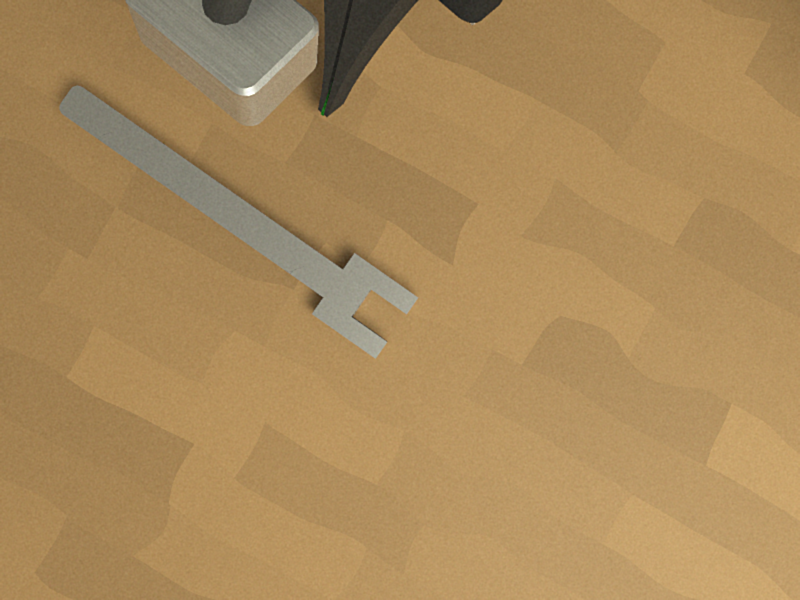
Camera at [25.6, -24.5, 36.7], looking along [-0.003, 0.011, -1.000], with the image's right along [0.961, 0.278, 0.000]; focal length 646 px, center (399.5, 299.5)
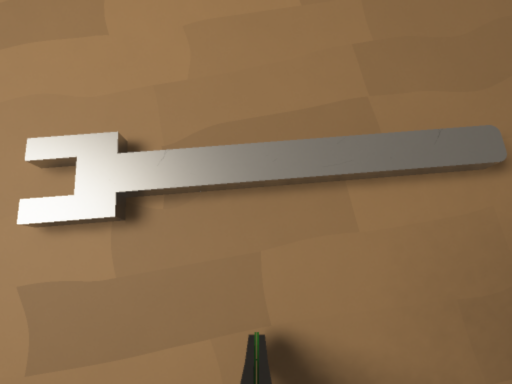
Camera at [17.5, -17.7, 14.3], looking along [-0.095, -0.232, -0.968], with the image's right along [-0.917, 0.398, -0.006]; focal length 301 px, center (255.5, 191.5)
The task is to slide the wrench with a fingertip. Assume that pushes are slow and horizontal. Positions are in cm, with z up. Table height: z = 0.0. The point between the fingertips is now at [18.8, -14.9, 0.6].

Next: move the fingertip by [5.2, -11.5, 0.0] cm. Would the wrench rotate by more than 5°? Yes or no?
Yes

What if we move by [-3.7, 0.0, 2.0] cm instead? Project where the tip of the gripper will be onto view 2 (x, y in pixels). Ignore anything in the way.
[351, 315]
